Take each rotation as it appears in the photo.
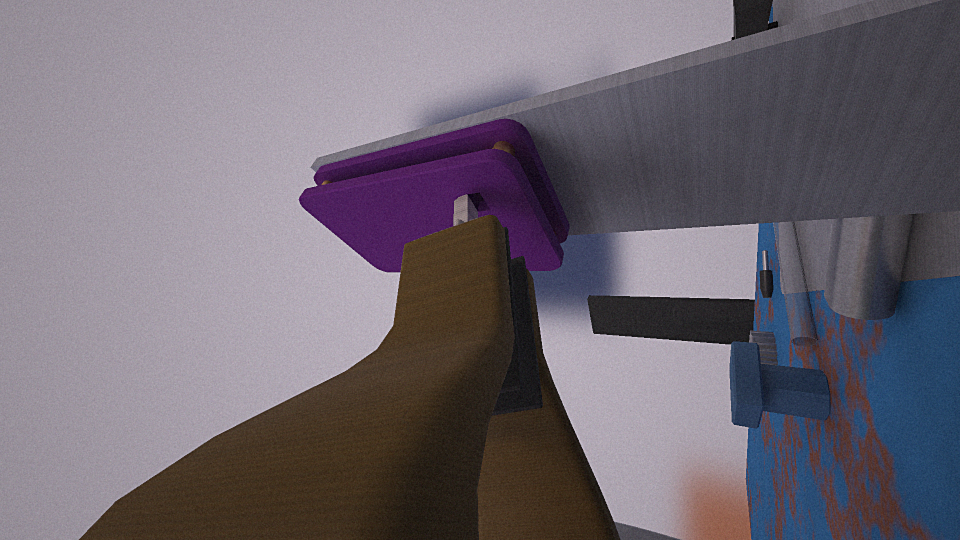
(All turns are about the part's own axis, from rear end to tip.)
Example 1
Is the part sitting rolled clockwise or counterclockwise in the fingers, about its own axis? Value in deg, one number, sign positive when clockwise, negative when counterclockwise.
0.0
